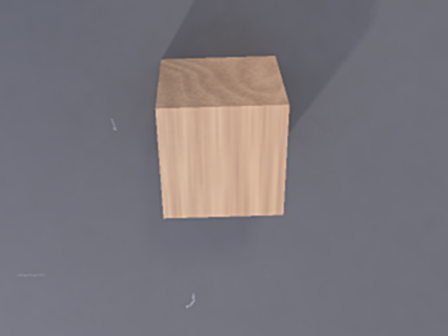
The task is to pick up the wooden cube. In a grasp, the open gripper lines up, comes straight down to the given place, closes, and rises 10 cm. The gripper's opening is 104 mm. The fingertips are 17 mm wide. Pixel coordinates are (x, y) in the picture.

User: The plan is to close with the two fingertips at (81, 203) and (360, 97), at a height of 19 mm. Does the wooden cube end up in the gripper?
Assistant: Yes.
